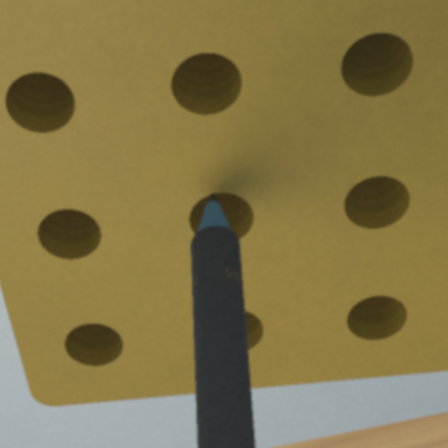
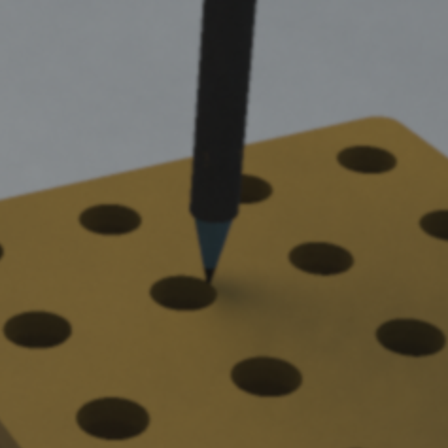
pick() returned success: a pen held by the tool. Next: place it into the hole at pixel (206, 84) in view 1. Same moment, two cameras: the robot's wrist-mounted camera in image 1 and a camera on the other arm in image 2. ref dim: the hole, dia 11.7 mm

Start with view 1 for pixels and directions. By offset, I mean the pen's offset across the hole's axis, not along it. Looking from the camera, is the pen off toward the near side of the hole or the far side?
Far side
